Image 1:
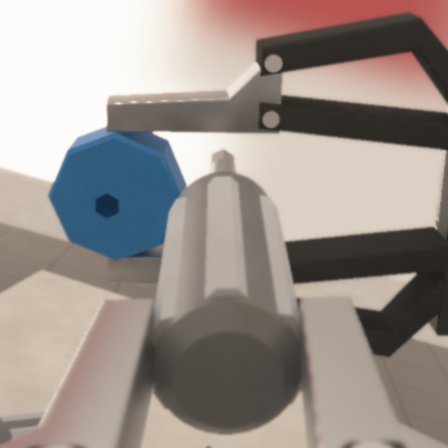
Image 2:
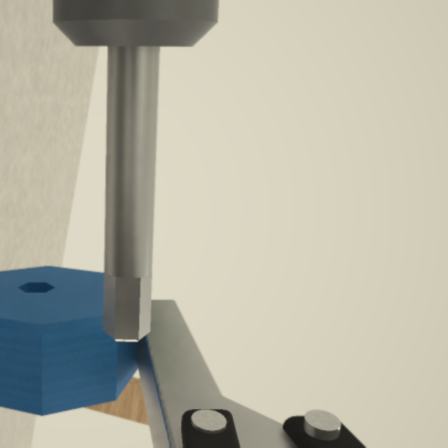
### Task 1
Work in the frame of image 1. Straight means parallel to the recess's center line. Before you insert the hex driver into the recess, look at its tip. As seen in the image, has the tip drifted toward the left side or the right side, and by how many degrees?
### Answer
The left side, 2 degrees

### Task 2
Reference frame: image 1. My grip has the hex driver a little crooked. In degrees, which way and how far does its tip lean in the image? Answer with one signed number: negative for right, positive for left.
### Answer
2°

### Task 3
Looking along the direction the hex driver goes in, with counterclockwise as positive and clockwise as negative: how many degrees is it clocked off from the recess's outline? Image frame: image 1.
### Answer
-5°

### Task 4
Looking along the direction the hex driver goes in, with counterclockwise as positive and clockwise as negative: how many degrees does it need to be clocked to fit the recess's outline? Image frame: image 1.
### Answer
5°

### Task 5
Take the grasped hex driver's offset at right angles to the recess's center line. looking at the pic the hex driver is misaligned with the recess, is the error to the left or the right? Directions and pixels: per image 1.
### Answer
to the right

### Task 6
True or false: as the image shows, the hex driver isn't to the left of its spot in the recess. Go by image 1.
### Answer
True

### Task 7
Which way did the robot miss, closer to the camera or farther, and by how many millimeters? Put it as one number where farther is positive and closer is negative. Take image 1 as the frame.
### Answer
-23.1 mm
